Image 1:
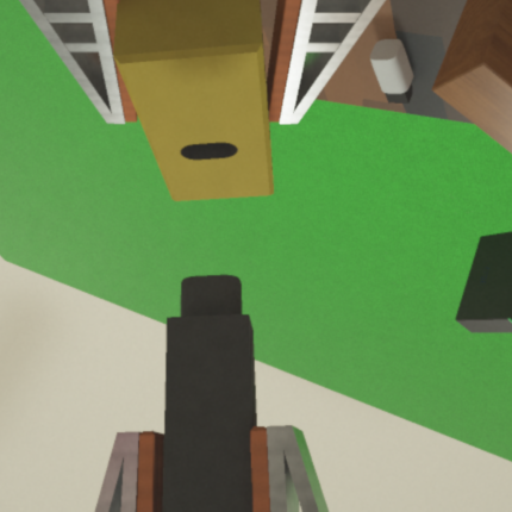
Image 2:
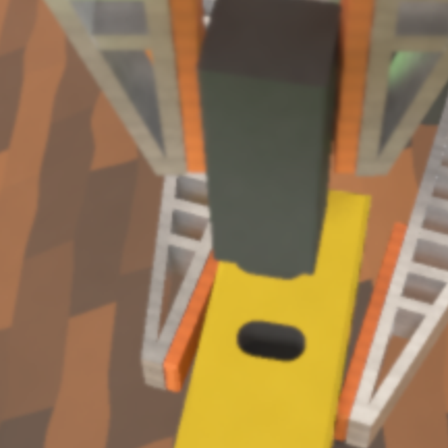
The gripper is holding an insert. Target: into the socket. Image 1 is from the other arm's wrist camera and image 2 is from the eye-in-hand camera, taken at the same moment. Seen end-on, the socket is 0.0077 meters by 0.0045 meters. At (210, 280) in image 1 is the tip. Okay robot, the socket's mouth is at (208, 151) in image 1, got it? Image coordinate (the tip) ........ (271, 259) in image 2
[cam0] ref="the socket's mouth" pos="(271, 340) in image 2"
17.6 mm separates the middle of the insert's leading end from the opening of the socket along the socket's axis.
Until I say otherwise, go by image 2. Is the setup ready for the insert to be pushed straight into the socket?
Yes. It's lined up and straight, so push it straight in.
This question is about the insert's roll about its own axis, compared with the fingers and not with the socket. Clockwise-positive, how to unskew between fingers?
-10°
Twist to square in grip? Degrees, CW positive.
-10°
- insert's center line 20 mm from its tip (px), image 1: (213, 464)
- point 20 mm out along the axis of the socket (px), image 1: (211, 299)
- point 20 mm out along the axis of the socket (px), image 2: (271, 245)
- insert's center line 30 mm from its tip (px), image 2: (270, 52)
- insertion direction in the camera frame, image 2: [-0.02, 0.54, 0.84]
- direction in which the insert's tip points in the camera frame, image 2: [-0.02, 0.54, 0.84]
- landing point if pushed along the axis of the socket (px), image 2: (271, 341)
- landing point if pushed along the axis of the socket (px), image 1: (209, 151)
